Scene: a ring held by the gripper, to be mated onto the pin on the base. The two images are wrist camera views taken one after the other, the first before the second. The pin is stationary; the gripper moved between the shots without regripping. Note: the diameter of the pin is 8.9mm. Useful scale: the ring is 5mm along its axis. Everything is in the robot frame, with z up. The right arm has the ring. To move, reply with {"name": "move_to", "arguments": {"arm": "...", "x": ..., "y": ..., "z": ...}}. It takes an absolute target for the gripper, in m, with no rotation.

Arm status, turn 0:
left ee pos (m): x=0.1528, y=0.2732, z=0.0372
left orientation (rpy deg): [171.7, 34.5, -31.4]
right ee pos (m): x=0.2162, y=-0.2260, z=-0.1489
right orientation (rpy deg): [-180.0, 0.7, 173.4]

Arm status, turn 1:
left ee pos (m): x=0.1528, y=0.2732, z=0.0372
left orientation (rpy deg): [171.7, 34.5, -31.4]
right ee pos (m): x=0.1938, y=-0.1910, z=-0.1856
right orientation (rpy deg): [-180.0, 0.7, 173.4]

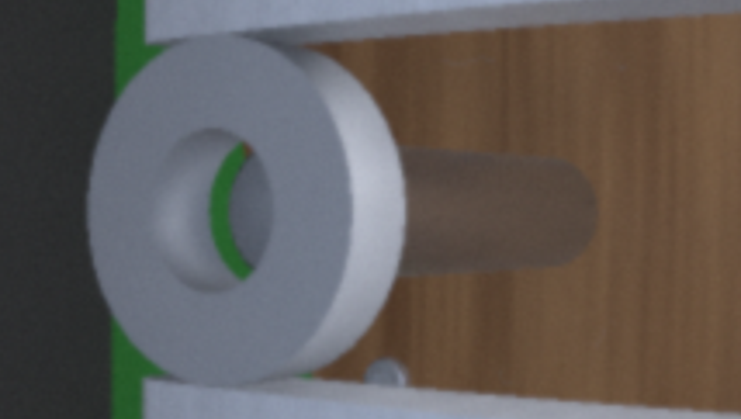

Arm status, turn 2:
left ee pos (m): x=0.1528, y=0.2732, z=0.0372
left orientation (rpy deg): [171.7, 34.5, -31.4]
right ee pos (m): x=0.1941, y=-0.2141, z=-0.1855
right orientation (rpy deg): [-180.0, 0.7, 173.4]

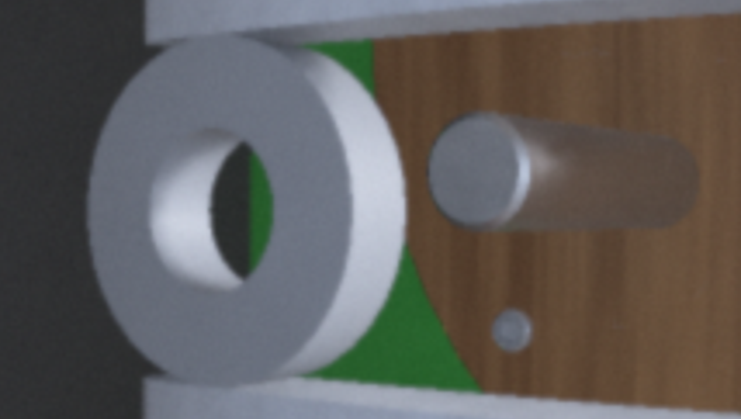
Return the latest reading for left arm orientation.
[171.7, 34.5, -31.4]
